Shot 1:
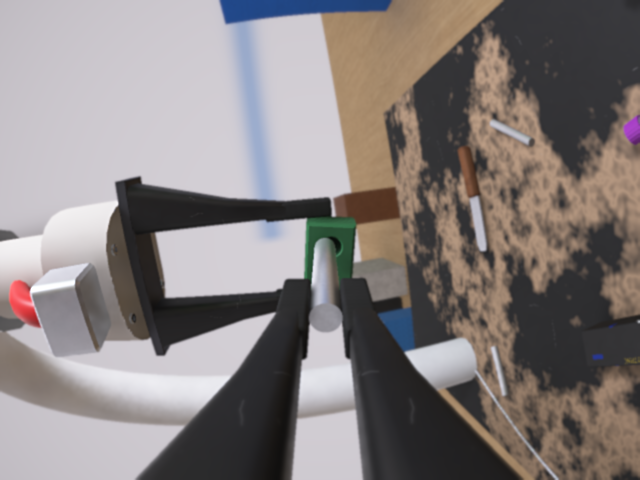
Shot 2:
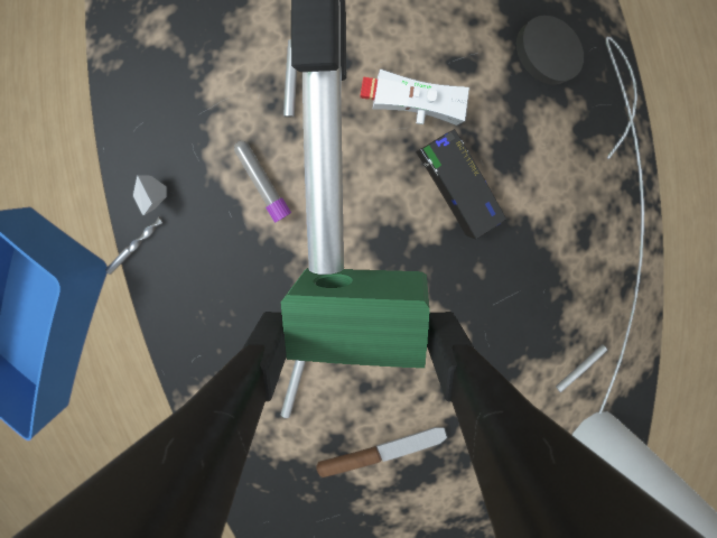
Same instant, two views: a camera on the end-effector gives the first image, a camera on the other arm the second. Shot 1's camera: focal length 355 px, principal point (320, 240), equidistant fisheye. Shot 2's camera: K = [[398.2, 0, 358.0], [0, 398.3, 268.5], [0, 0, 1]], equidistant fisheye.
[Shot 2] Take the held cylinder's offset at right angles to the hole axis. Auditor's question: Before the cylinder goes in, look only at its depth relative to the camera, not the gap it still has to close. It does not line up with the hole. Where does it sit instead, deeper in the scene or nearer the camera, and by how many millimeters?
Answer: Nearer the camera, 2.7 mm
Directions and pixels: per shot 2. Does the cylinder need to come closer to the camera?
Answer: No.
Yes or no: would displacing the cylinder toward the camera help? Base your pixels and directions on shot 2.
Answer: No
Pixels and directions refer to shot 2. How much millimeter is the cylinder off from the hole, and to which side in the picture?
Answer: 1.5 mm to the left
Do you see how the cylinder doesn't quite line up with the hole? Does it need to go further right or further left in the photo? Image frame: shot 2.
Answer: It needs to go further right.
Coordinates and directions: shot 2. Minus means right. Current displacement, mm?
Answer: 1.5 mm
